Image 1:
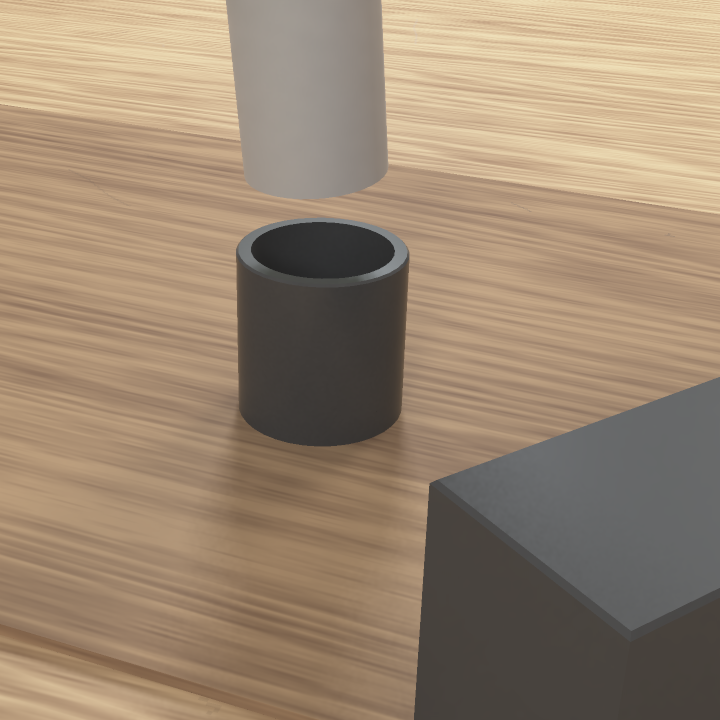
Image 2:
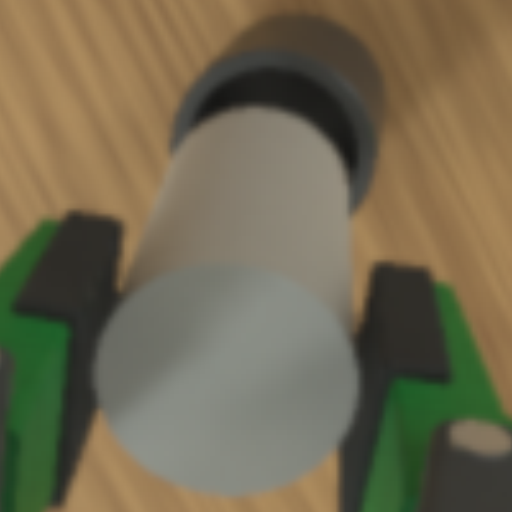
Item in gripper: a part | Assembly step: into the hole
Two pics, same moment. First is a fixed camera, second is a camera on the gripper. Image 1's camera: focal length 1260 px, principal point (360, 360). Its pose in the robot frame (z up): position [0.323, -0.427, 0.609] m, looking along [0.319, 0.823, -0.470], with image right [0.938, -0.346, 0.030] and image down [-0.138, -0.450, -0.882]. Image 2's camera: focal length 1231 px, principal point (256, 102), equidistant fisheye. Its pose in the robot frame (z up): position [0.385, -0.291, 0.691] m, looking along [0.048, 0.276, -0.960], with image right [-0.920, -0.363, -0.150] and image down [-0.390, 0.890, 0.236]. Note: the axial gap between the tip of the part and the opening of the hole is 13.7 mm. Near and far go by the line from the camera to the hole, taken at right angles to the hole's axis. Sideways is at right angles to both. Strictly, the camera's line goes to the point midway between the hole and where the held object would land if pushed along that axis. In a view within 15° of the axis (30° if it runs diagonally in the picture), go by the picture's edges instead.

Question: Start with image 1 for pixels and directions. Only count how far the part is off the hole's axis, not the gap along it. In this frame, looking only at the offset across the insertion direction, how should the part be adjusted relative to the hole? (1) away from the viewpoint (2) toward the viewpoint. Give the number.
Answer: 2
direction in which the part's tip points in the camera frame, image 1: [0.05, 0.85, 0.52]
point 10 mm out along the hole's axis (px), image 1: (323, 194)
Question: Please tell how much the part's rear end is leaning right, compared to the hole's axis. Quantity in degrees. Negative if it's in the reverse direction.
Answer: -5
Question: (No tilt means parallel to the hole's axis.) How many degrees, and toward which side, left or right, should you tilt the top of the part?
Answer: 5 degrees, right
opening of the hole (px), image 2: (271, 152)
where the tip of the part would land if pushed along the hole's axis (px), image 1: (315, 244)
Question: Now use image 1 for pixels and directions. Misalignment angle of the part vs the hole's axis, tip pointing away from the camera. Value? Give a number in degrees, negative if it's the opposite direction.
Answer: 3
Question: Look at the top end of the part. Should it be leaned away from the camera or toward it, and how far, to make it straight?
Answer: Away from the camera, 3 degrees
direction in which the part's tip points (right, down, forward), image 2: [0.05, -0.25, 0.97]
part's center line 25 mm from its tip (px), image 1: (305, 22)
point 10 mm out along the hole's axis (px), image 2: (261, 172)
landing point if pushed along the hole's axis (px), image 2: (270, 167)
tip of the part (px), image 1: (316, 169)
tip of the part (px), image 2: (256, 197)
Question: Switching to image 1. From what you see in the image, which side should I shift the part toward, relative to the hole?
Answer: The right
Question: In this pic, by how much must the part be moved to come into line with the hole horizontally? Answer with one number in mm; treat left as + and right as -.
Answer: -1 mm
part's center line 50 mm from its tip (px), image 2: (228, 366)
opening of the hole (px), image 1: (323, 249)
